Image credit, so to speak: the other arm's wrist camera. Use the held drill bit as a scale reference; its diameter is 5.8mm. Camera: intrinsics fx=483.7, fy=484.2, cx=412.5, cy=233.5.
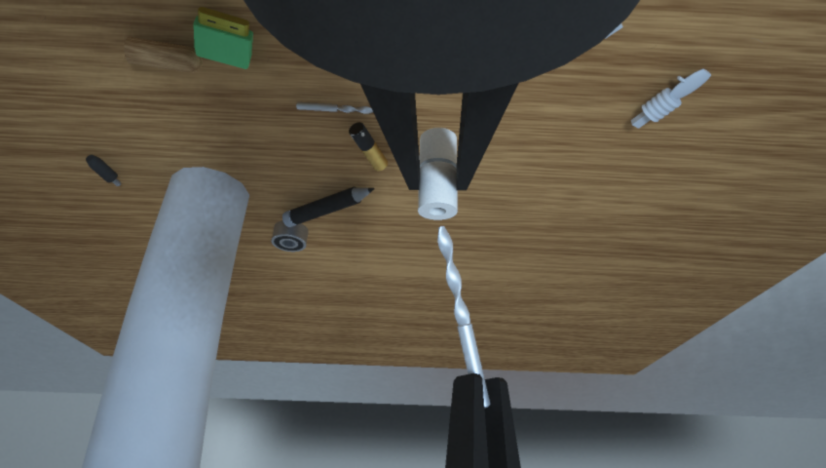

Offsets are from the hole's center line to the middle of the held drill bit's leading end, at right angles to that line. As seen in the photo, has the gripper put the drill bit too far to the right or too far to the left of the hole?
It has put it too far to the right.

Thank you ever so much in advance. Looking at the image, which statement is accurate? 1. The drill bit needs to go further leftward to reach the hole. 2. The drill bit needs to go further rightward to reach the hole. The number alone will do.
1
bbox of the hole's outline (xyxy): [429, 207, 446, 215]
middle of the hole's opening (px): [437, 211]

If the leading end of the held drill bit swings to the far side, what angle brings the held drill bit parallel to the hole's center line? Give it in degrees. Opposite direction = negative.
+17.5

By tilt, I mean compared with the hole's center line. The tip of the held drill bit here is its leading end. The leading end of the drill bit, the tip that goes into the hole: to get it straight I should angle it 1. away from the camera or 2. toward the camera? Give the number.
1
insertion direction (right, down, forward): [0.03, -0.92, 0.40]
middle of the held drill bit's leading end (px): [441, 227]
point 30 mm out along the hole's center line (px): [436, 280]

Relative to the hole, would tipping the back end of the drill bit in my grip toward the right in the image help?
No

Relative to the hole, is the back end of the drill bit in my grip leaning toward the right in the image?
Yes
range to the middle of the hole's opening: 20.1 cm
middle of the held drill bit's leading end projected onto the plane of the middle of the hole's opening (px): [441, 211]
